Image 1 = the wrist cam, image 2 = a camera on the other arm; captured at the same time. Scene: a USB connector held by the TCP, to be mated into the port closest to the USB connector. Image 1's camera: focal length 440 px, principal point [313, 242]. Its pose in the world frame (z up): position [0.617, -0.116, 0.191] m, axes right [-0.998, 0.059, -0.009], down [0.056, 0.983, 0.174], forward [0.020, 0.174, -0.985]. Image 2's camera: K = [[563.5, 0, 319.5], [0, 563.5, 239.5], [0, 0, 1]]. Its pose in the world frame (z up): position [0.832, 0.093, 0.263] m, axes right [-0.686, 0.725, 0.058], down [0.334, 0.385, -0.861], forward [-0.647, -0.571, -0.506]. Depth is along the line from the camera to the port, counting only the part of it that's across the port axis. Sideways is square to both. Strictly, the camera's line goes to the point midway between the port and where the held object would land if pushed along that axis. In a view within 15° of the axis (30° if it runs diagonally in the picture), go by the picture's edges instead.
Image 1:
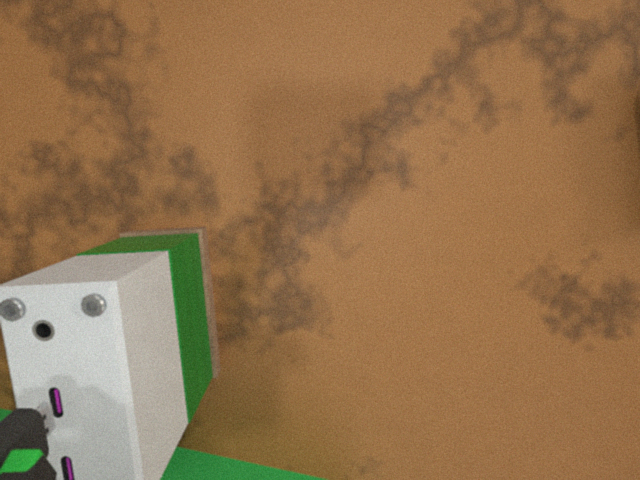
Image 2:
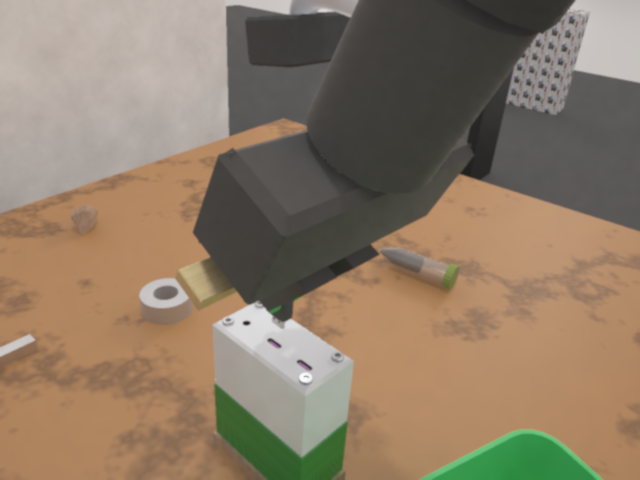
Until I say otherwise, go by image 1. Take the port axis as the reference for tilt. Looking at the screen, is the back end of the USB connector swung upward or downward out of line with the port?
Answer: downward
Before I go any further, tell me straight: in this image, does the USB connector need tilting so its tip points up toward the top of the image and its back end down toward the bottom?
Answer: No
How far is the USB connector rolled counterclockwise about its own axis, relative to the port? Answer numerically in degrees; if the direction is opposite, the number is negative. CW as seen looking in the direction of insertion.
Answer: -1.0
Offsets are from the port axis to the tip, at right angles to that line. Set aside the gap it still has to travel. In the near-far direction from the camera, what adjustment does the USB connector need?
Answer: Move it farther from the camera.
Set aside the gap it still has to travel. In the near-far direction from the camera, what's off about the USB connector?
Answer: It's too near the camera.
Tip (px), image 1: [49, 415]
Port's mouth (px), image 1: [55, 402]
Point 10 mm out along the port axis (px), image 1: [32, 424]
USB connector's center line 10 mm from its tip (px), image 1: [22, 442]
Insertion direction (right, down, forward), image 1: [0.01, -0.17, 0.98]
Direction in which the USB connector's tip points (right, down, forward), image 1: [0.01, -0.22, 0.98]
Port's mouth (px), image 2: [274, 343]
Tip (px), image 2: [278, 324]
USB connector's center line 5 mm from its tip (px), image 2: [278, 316]
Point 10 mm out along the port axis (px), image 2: [274, 326]
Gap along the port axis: 9 mm
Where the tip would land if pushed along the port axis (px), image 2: [277, 338]
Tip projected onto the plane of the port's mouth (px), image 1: [68, 397]
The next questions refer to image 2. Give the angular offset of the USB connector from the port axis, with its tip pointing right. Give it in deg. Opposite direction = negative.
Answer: -1.7
